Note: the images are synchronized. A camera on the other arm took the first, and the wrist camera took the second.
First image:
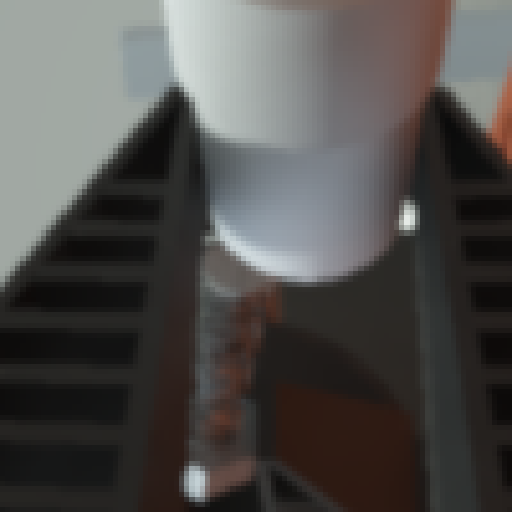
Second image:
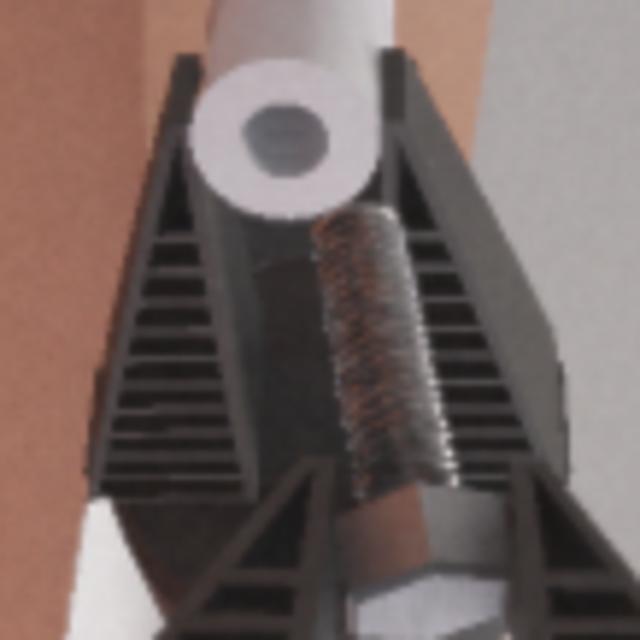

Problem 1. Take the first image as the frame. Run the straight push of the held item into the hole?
Not yet. Swing the held item's back end 11° right and 15° farther from the camera, pivoting on its tip. Move the held item 9 mm right and 1 mm closer to the camera. Then guide it straight in.

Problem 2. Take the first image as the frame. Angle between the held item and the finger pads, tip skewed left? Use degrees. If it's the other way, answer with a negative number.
-11
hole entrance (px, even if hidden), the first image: [308, 191]
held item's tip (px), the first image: [238, 266]
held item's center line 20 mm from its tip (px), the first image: [219, 361]
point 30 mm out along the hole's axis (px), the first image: [308, 306]
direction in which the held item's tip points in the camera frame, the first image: [0.18, -0.74, -0.65]
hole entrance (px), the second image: [284, 141]
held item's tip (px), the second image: [355, 231]
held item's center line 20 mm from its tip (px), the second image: [386, 386]
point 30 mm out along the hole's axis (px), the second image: [264, 296]
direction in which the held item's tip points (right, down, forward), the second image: [-0.16, -0.90, 0.41]
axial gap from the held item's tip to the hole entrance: 20 mm
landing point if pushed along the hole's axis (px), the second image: [360, 134]
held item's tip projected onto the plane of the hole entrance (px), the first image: [229, 185]

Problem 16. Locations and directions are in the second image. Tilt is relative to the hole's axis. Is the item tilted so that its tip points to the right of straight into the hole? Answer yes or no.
no

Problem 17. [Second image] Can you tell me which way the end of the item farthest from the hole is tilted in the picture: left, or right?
Right
